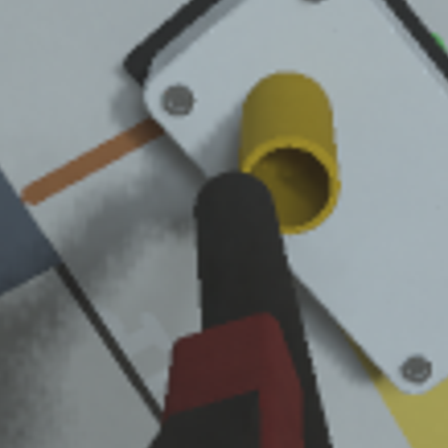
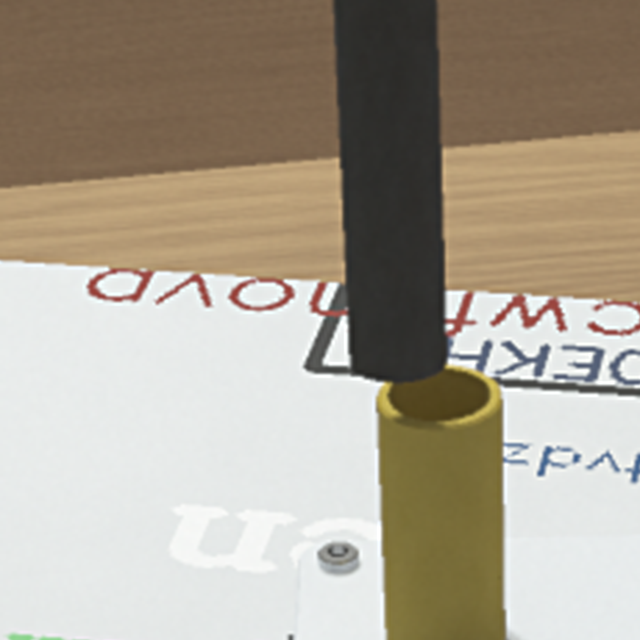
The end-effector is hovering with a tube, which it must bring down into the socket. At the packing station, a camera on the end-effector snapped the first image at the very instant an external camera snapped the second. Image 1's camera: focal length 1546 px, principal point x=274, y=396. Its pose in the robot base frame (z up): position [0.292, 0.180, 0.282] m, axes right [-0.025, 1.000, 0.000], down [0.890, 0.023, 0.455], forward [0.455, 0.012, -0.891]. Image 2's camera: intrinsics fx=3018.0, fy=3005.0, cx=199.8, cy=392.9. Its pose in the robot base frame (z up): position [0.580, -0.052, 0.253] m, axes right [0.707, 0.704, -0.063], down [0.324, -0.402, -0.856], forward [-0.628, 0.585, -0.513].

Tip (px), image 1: x=234, y=210
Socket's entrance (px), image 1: x=288, y=187
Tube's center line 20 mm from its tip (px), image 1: x=241, y=253
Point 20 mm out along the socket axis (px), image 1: x=289, y=236
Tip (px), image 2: x=398, y=362
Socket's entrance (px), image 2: x=439, y=394
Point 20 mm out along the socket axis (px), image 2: x=435, y=251
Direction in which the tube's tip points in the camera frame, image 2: [0.06, 0.90, 0.43]
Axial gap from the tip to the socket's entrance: 8.5 mm
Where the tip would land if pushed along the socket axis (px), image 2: x=400, y=422
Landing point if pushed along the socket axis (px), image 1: x=235, y=190
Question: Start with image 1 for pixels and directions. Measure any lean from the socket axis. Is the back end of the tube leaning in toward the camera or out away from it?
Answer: toward
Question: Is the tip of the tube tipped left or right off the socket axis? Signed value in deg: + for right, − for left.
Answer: -4
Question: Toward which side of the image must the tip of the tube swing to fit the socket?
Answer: Right
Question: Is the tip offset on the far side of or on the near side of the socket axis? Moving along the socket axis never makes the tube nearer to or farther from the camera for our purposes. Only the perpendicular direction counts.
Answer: Far side
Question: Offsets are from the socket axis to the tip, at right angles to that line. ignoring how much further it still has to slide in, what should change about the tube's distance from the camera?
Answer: make it closer
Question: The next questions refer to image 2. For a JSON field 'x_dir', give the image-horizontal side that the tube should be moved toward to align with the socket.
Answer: right
